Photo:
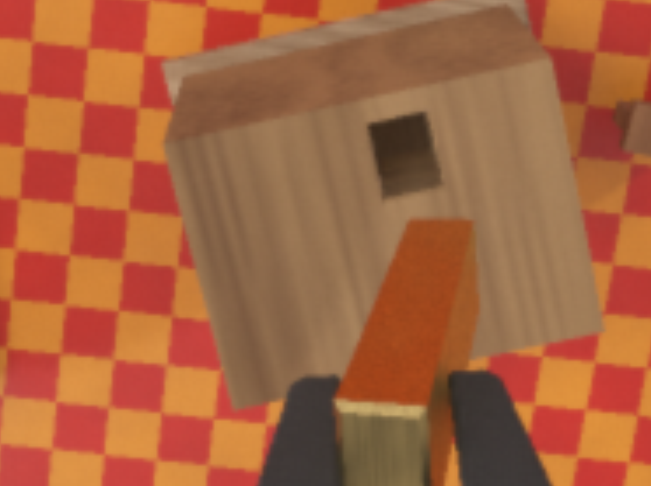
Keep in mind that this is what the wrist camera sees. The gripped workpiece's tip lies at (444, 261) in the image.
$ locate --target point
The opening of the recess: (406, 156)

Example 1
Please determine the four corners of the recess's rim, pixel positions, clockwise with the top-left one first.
(367, 125), (427, 111), (444, 187), (384, 200)
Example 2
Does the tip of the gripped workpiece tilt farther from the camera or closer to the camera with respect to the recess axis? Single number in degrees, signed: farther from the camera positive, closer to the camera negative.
8
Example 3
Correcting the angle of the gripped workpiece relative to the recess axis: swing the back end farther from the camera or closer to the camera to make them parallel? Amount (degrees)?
8° farther
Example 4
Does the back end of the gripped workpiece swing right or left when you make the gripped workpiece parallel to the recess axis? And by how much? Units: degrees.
13° right
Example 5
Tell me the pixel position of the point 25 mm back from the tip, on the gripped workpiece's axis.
(423, 333)
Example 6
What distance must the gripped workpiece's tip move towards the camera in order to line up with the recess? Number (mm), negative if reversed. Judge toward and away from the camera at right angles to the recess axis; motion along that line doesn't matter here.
-6.4
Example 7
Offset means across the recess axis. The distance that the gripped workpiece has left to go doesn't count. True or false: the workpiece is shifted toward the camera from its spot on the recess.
True
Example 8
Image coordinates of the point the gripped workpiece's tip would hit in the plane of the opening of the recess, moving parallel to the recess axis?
(405, 127)
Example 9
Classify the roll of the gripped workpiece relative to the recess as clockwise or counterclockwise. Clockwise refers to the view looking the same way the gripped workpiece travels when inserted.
clockwise
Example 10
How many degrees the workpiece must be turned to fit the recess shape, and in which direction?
8° counterclockwise
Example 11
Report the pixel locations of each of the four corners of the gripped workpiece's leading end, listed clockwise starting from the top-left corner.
(415, 221), (469, 222), (474, 301), (420, 299)
